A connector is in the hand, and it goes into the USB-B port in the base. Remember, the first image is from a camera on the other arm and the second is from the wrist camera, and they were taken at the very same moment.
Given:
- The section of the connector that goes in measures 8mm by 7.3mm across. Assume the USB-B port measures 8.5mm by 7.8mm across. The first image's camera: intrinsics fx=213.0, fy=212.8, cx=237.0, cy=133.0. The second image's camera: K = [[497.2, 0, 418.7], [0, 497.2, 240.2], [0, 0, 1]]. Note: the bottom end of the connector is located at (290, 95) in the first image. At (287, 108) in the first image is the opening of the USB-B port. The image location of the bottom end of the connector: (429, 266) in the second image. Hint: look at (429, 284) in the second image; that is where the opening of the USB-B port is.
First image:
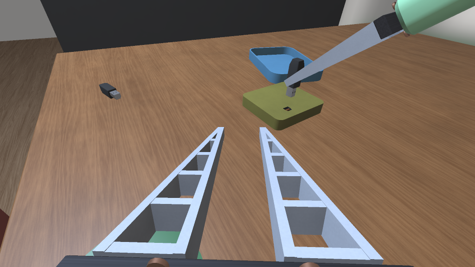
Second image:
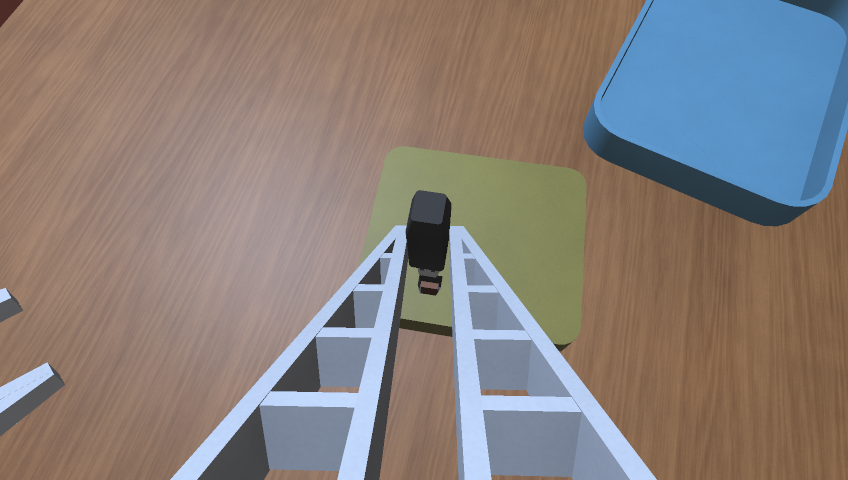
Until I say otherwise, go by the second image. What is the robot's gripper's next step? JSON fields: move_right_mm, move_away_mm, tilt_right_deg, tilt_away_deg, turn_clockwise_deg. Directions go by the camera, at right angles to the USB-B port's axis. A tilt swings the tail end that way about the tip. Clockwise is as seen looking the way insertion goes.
{"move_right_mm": 0.0, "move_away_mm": -0.1, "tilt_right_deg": 0, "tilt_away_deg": 0, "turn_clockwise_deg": 0}
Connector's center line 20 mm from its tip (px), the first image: (294, 78)
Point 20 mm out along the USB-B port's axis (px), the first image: (290, 93)
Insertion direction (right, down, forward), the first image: [-0.04, 0.79, 0.62]
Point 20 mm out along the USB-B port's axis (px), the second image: (429, 263)
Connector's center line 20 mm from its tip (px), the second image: (429, 240)
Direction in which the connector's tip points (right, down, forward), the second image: [0.02, 0.42, 0.91]
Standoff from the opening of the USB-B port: 0.018 m
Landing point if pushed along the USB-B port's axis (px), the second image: (429, 284)
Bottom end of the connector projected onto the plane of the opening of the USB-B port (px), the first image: (287, 108)
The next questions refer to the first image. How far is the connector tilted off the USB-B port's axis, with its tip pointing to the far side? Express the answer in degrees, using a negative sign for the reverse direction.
-0.2
